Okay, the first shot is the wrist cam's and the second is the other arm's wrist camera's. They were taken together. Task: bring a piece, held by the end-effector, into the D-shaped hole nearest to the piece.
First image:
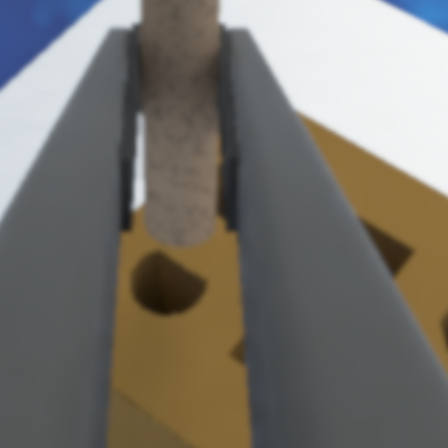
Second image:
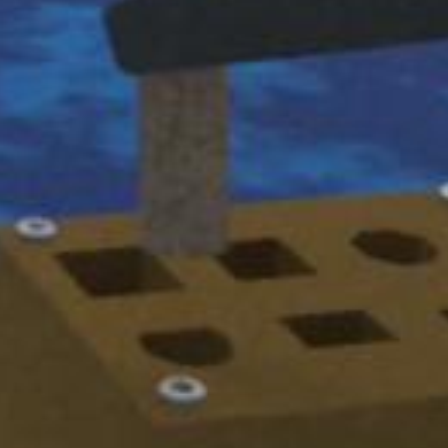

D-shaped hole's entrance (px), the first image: [167, 280]
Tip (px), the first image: [181, 219]
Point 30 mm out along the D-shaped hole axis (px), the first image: [156, 160]
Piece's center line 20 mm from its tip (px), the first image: [181, 118]
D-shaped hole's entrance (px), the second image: [186, 343]
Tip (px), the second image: [184, 244]
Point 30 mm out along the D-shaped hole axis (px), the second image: [212, 122]
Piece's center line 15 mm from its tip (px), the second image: [182, 129]
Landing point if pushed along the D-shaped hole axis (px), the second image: [174, 328]
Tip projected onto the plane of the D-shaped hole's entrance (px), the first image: [184, 264]

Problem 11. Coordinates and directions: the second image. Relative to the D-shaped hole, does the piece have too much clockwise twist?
Yes.

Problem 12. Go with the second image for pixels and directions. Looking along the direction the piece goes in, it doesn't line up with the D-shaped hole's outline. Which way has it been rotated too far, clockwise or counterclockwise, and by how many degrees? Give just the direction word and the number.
clockwise 21

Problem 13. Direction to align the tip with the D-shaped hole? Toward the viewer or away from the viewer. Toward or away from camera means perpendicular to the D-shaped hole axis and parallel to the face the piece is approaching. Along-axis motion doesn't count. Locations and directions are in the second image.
Toward

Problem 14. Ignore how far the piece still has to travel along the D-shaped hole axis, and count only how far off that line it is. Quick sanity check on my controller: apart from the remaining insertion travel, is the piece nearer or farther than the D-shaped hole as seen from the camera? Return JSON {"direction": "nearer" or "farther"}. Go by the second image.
{"direction": "farther"}

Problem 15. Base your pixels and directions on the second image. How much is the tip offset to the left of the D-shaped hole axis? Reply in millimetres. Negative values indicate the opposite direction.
2

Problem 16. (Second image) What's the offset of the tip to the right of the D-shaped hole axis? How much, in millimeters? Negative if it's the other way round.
-2

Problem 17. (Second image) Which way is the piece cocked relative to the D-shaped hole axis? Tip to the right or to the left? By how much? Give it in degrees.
7° right

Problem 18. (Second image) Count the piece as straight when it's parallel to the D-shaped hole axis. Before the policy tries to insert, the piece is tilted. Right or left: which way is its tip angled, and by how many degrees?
Right, 7 degrees

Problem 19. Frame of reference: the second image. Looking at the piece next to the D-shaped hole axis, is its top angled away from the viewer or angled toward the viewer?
Away

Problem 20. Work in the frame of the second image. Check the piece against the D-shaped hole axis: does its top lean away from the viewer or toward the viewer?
Away
